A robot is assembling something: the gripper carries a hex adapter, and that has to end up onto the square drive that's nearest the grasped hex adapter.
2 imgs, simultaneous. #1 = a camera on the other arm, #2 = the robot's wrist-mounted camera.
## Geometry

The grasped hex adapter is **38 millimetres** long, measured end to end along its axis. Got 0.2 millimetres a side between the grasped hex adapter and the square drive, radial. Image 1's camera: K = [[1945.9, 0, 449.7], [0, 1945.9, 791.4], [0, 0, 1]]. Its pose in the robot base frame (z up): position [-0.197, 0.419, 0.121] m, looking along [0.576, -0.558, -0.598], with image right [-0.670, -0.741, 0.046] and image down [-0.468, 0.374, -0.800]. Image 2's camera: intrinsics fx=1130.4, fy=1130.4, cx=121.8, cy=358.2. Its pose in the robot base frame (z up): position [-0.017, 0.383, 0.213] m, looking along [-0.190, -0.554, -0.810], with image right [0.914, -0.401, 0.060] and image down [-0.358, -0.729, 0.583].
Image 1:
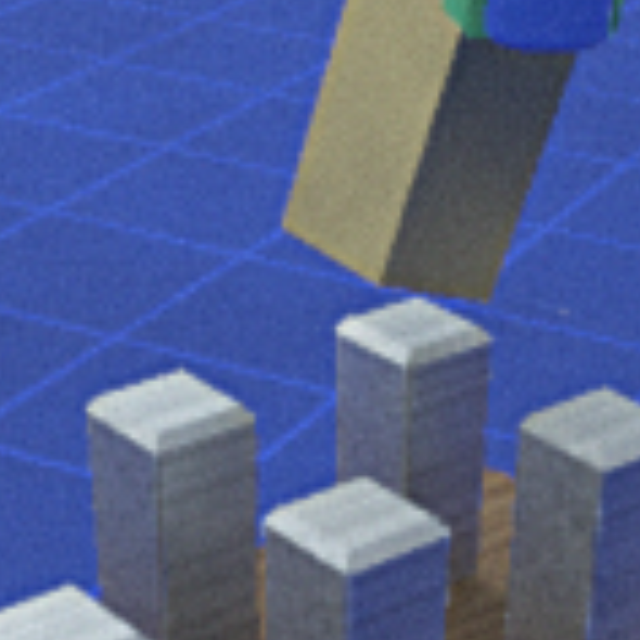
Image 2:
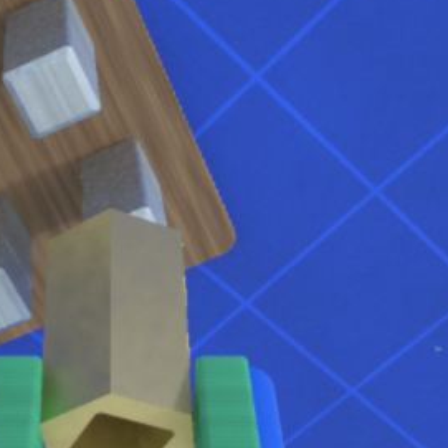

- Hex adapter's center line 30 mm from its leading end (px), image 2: (119, 400)
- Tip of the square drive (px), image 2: (130, 250)

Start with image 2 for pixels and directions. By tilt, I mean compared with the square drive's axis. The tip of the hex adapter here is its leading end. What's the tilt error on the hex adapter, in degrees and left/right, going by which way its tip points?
5° right

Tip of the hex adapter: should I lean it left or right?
Left.
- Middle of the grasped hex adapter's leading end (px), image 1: (392, 247)
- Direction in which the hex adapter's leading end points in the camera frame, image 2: [-0.01, -0.78, 0.62]

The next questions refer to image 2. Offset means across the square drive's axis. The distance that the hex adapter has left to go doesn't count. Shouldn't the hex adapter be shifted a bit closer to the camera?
No
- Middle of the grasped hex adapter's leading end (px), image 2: (118, 261)
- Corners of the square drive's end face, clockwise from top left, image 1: (346, 318), (419, 295), (482, 326), (410, 350)
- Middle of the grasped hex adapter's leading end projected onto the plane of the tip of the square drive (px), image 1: (389, 335)
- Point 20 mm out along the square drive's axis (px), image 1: (421, 140)
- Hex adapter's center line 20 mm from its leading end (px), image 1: (452, 60)
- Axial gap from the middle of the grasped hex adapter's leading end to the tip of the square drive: 9.8 mm
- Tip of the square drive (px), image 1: (414, 322)
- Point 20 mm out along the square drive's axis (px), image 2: (137, 310)
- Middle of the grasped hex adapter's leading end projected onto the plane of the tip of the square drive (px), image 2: (115, 233)

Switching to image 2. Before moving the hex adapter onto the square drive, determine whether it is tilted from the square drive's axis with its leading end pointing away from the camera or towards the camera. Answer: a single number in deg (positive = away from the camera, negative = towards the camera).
-15

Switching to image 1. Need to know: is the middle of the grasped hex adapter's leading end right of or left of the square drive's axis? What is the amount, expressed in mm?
Left, 2.7 mm
